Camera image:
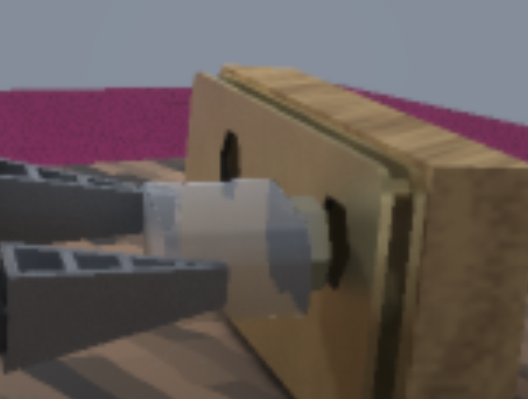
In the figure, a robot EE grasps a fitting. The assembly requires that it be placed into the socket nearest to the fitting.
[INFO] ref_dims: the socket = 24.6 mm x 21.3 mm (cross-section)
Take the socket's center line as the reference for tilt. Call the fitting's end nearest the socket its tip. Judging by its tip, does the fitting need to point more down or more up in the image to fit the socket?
down
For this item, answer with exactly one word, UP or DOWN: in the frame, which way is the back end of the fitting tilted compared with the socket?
DOWN
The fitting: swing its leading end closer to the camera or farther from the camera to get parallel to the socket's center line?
farther
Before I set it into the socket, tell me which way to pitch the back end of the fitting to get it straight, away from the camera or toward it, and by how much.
Toward the camera by 7°
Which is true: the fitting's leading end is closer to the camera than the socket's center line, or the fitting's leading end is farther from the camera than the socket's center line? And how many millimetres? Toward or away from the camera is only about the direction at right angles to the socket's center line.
Can't tell exactly from this view: somewhere between 3.0 mm closer and 8.0 mm farther. I'd look again from closer, or from another side.
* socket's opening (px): (331, 242)
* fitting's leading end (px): (319, 242)
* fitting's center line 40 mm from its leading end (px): (158, 250)
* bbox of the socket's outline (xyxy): [315, 195, 349, 289]
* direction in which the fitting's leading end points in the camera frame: [0.98, -0.02, 0.19]
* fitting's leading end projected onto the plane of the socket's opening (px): (331, 242)
